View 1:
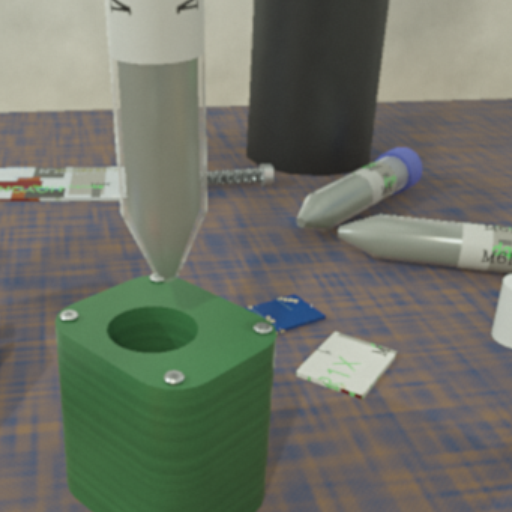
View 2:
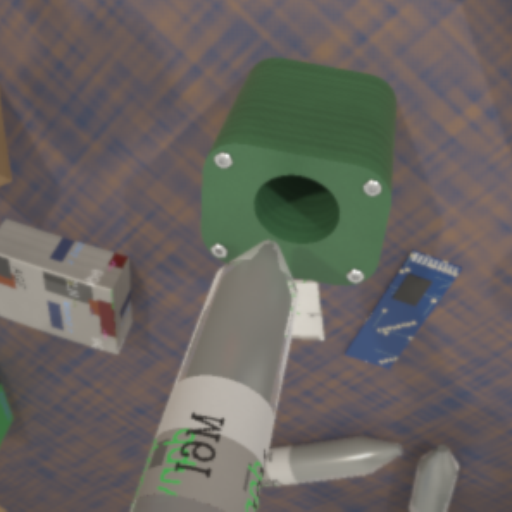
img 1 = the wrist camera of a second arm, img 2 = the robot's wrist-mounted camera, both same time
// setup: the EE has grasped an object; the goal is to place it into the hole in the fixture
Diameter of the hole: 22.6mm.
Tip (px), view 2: (269, 248)
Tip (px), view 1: (167, 277)
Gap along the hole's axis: 15.4 mm
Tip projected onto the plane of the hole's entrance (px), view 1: (167, 333)

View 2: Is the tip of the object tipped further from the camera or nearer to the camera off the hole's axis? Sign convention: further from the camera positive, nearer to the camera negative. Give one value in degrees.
4

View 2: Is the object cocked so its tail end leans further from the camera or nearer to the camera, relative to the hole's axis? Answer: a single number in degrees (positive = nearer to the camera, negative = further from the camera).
4
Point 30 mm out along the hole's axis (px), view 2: (277, 289)
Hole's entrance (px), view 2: (296, 210)
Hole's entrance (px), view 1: (152, 328)
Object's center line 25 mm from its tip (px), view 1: (162, 177)
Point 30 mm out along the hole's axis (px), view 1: (151, 215)
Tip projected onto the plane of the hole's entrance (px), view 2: (280, 210)
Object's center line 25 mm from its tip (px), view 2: (249, 316)
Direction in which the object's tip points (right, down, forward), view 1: [0.02, 0.87, 0.50]
